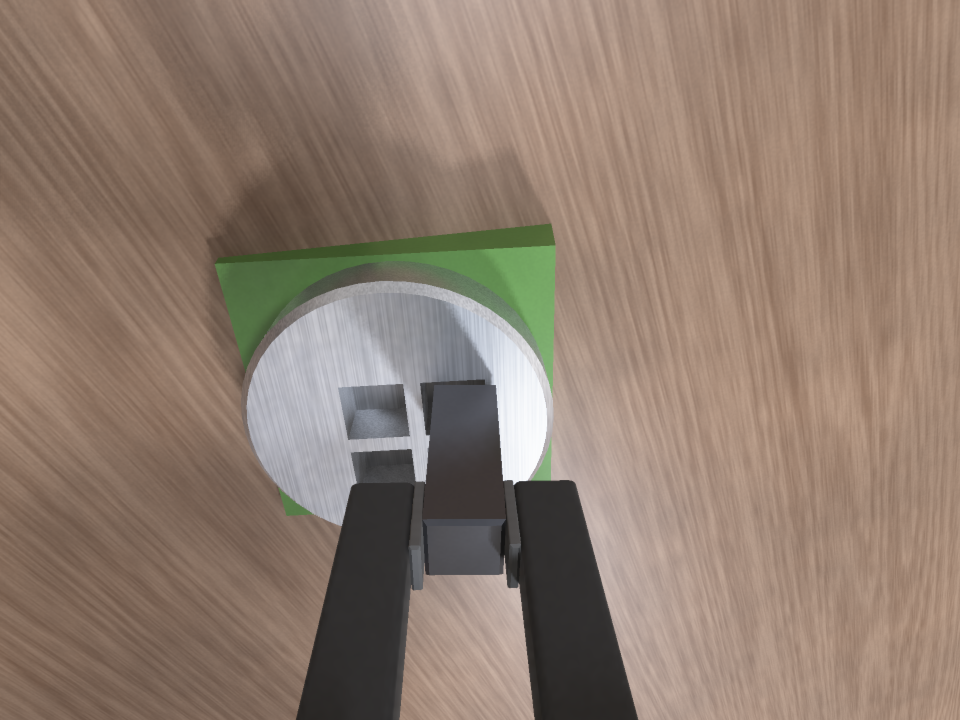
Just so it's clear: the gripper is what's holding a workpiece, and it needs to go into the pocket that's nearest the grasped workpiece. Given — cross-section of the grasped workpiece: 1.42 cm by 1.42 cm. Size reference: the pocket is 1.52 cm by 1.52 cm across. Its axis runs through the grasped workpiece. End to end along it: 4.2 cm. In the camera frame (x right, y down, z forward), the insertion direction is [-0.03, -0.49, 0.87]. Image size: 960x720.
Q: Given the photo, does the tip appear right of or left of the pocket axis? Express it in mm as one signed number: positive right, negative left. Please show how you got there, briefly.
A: Tip at (465, 407), pocket at (454, 408)
Gap along the axis ≈ 0.5 mm
Pushed straight in, it lands at (465, 406)
Its miss has a component of 10.6 px right
Scale that way ≈ 4.19 px/mm
Offset = 10.6 / 4.19 = 2.5 mm
Final answer: 2.5

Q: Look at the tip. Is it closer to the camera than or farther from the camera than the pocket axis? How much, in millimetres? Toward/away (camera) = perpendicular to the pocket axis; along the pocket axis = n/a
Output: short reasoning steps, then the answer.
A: Tip at (465, 407), pocket at (454, 408)
Gap along the axis ≈ 0.5 mm
Pushed straight in, it lands at (465, 406)
Its miss has a component of 1.4 px closer to the camera
Scale that way ≈ 3.48 px/mm
Offset = 1.4 / 3.48 = 0.4 mm
Final answer: Closer, 0.4 mm

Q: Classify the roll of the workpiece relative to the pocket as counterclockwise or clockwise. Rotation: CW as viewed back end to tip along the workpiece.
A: Clockwise

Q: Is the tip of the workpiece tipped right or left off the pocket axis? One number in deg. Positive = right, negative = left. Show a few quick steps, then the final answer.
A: Tip at (465, 407)
30 mm back along its center line: (464, 499)
If it were straight, that would be at (467, 495)
The difference has a component of 2.4 px left
At about 5.19 px/mm, that's 2.4 / 5.19 = 0.5 mm
Its back end leans asin(0.5 / 30) = 1° that way, so its tip points right
Final answer: 1

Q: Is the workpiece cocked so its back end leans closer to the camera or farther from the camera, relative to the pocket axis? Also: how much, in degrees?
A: Farther, 2°

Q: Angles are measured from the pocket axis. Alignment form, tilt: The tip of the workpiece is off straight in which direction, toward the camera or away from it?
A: The tip is off straight by 2° toward the camera.
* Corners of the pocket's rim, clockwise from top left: (419, 382), (485, 379), (487, 431), (425, 435)
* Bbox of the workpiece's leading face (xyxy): [437, 385, 492, 428]
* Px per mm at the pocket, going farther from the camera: 3.5
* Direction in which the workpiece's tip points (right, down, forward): [-0.02, -0.52, 0.85]
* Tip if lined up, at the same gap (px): (454, 409)
